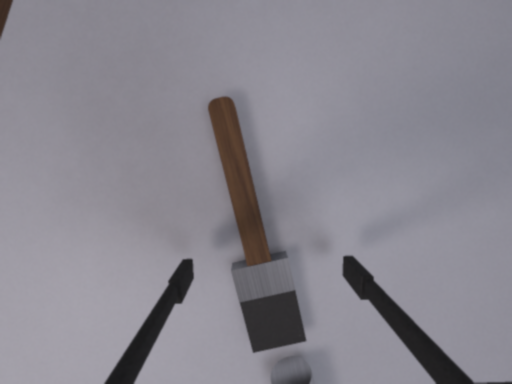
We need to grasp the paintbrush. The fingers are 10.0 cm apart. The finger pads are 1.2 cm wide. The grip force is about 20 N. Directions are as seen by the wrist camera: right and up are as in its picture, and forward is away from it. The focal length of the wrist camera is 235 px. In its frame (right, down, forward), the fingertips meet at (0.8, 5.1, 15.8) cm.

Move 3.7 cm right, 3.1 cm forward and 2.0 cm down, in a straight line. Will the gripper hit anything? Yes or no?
Yes

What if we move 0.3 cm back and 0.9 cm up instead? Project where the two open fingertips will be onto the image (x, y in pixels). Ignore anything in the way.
(192, 256) and (344, 253)

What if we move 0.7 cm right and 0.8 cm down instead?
(203, 280) and (352, 277)

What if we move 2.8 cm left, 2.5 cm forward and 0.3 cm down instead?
(166, 261) and (295, 259)
